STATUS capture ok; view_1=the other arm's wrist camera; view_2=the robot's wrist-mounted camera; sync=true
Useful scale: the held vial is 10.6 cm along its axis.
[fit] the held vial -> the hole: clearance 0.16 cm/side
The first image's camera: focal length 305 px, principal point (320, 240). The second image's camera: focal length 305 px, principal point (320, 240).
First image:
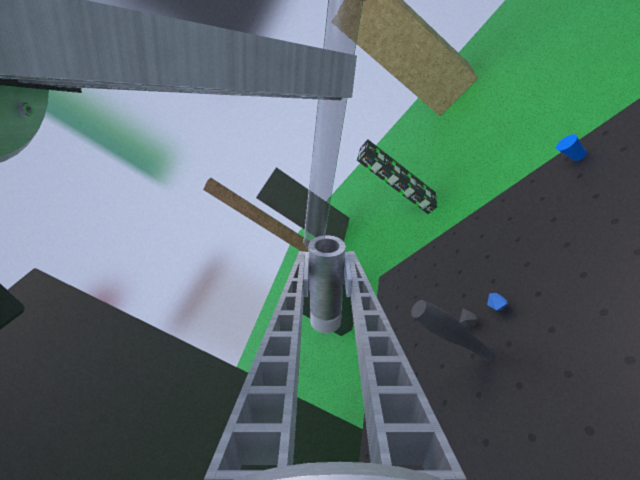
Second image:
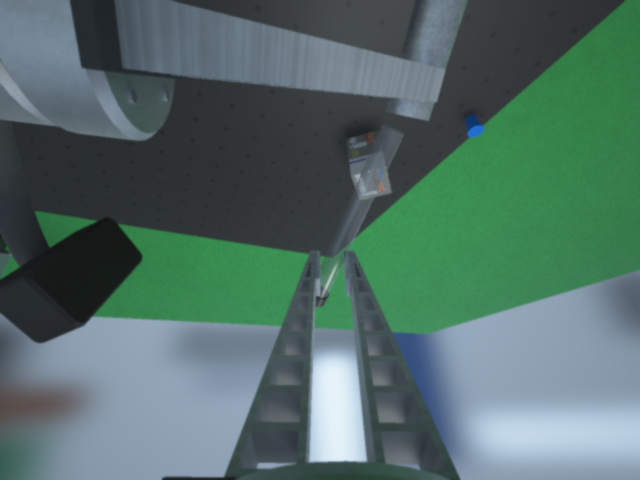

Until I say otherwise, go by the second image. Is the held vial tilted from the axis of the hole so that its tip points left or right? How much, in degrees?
right, 9 deg
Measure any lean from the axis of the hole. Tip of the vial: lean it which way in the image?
Left
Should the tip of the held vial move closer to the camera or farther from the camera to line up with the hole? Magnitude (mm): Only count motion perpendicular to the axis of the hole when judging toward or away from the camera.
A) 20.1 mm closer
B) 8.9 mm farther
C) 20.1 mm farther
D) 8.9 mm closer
B
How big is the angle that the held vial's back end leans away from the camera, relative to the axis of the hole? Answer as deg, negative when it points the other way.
+4
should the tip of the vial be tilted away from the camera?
yes
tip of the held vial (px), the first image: (313, 243)
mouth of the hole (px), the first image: (326, 245)
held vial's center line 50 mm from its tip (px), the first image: (325, 152)
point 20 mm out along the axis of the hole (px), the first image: (327, 213)
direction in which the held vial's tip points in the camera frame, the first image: [-0.11, 0.74, 0.67]
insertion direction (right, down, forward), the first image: [0.00, 0.83, 0.56]
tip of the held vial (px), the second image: (393, 129)
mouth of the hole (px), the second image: (406, 116)
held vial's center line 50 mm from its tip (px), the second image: (350, 223)
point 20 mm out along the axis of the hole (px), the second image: (393, 159)
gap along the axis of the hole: 6.2 mm
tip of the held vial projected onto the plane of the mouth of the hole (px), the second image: (397, 114)
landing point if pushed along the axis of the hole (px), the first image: (313, 253)
